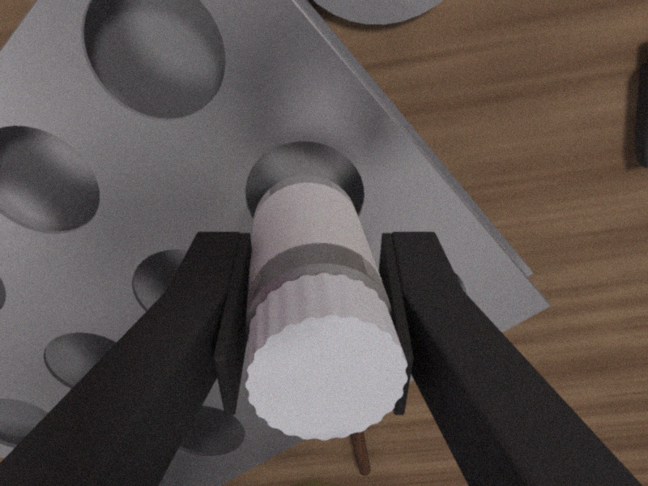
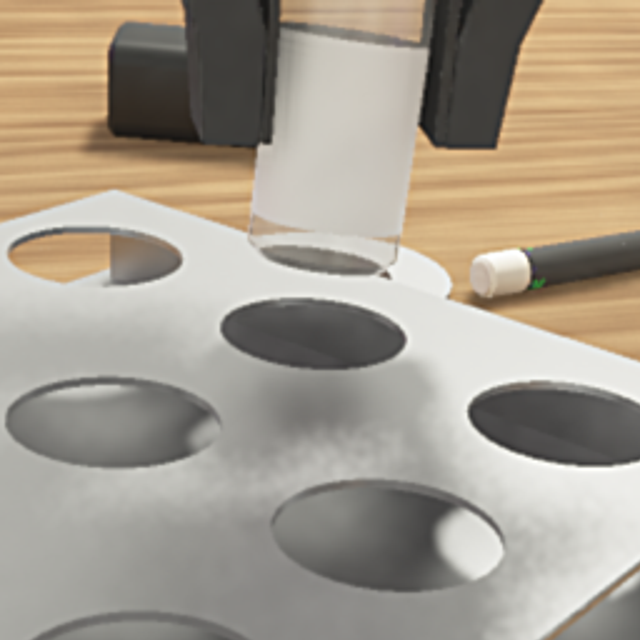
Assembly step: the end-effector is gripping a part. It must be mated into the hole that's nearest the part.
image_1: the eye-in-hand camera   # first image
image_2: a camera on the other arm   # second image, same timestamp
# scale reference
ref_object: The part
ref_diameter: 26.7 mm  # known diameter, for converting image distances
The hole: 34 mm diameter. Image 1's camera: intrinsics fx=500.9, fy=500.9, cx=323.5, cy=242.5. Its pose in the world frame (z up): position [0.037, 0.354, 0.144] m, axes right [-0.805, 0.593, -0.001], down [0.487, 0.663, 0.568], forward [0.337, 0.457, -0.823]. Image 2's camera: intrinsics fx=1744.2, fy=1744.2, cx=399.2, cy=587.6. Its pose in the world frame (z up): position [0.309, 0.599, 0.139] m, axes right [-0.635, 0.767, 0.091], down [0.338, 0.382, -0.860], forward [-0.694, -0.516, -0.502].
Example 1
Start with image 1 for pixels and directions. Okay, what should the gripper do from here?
Swing the part's rear end 5 degrees left and 8 degrees to the far side, pivoting on its leading end. Then push it straight in.
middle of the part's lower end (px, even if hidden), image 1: (305, 221)
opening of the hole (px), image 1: (304, 197)
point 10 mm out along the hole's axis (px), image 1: (303, 215)
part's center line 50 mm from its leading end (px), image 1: (321, 340)
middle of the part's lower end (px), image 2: (321, 260)
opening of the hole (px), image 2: (313, 332)
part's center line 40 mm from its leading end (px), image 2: (352, 26)
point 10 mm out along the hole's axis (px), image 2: (317, 279)
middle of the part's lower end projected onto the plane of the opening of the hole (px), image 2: (316, 331)
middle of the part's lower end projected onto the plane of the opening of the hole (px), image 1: (306, 195)
